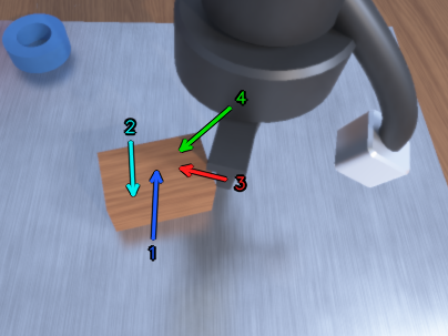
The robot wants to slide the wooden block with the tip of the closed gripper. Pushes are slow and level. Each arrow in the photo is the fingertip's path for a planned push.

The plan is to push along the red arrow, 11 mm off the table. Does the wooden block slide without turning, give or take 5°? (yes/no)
no
